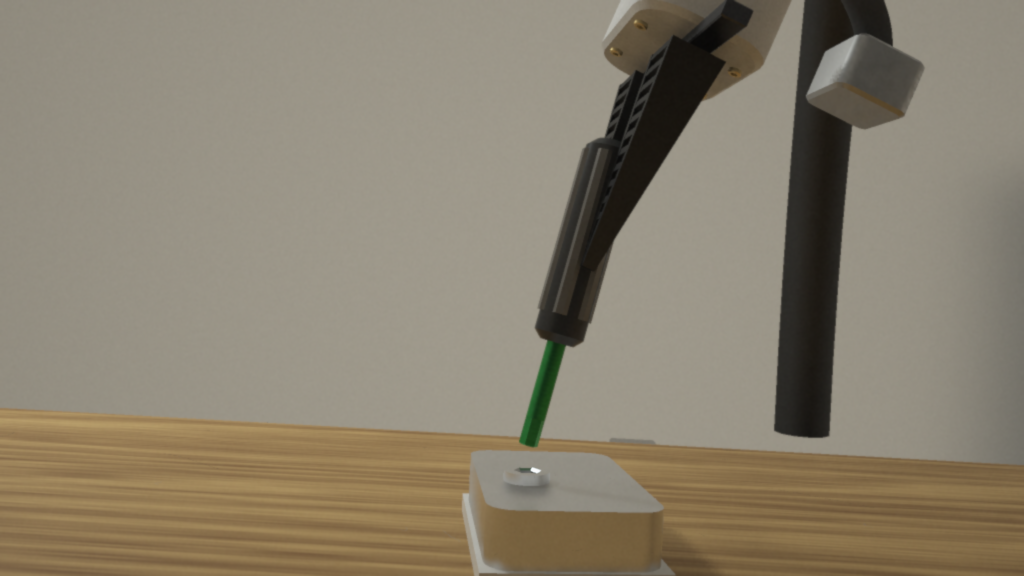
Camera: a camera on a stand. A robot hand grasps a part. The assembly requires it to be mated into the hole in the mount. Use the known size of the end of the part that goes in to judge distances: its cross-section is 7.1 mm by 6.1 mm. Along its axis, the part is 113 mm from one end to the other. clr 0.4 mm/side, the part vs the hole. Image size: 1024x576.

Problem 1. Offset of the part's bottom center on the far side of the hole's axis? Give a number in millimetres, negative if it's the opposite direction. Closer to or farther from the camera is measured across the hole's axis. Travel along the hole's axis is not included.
-1
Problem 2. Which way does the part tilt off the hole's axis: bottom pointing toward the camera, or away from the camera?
Toward
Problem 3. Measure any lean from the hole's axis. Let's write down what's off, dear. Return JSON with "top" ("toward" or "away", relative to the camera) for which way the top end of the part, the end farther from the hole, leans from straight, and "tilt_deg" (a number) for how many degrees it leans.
{"top": "away", "tilt_deg": 3.8}
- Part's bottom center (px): x=527, y=445
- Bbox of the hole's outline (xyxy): [516, 468, 537, 472]
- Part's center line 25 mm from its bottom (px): x=546, y=377
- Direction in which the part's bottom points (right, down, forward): [-0.27, 0.96, -0.06]
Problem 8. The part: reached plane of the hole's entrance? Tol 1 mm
No
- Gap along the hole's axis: 9 mm
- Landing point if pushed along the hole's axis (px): x=526, y=471
